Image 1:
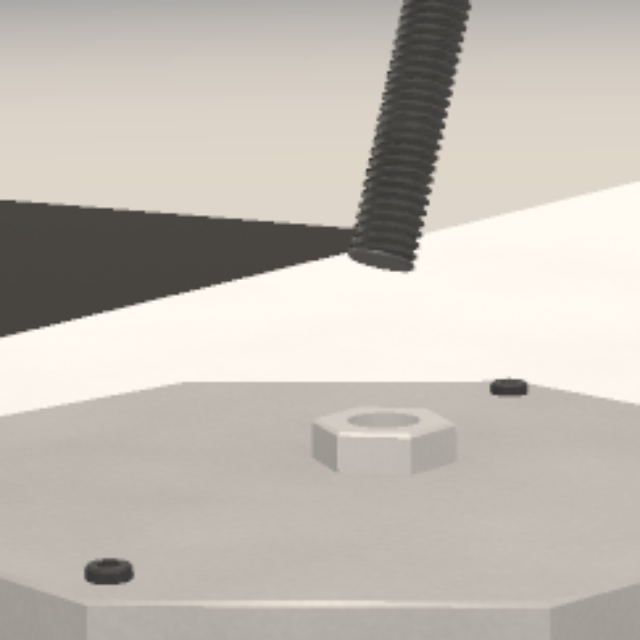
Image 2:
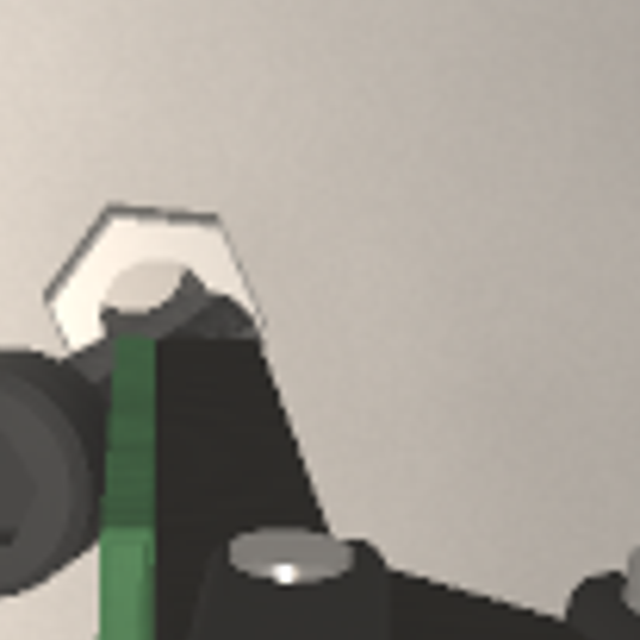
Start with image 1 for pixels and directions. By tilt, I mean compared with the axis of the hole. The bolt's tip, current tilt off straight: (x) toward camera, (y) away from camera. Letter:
x
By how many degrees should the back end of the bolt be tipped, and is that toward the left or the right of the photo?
12°, toward the left.
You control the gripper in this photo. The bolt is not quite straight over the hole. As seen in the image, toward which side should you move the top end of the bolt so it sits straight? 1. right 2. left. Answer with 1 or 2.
2
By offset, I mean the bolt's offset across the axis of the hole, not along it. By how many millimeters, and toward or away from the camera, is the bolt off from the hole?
2.4 mm toward the camera.
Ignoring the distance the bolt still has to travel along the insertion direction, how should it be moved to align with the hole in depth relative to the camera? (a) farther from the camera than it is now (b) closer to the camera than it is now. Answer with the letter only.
a
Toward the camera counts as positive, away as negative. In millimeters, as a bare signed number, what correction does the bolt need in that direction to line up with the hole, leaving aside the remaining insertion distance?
-2.4
